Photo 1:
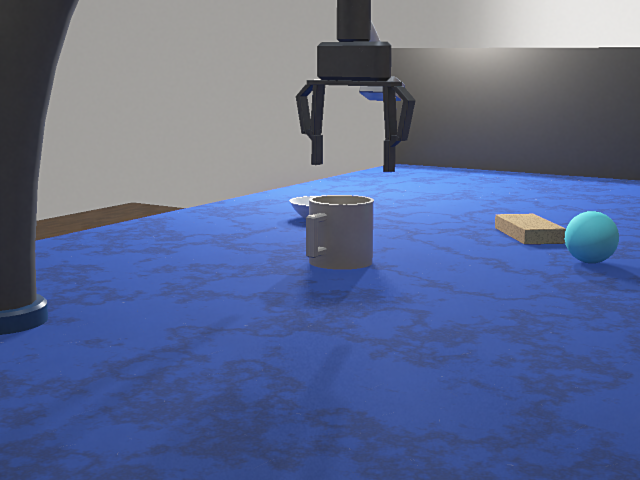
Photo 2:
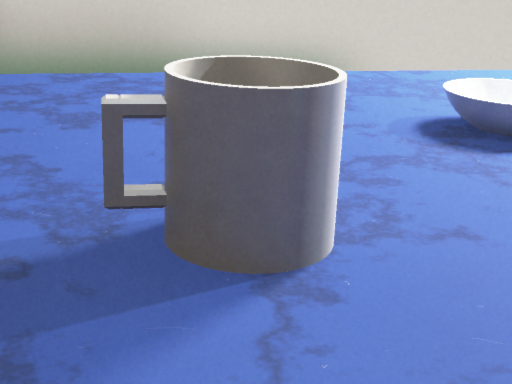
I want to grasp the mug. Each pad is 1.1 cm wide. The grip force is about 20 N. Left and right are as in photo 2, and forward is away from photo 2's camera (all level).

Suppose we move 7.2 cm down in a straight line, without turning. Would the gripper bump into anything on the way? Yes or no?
Yes
